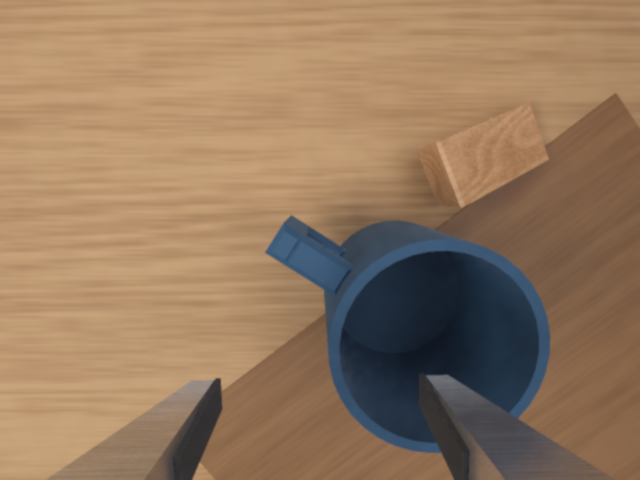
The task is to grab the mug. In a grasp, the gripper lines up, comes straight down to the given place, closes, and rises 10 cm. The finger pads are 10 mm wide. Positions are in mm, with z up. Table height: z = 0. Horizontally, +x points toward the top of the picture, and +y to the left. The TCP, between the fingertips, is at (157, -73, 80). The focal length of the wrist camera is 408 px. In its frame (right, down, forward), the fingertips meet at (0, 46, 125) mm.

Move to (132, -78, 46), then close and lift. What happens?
A finger hits the mug on the way in.

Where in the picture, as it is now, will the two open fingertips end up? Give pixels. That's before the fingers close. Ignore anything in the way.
(255, 410) and (406, 407)

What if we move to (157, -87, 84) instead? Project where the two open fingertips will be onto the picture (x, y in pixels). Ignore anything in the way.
(265, 399) and (468, 395)

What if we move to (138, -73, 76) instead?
(227, 442) and (413, 438)

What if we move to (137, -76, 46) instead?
(250, 398) and (402, 395)

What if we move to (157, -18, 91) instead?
(15, 412) and (230, 408)
